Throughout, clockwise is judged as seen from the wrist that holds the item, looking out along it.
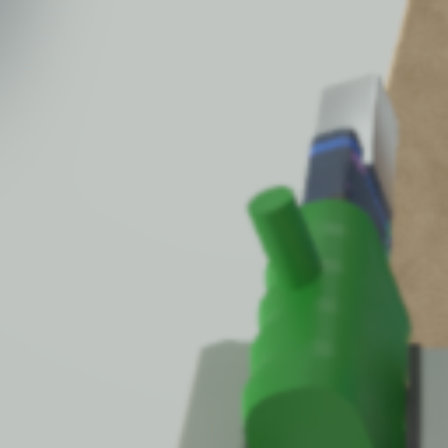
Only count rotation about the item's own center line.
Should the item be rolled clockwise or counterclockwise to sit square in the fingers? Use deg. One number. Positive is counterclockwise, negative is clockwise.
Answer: -19
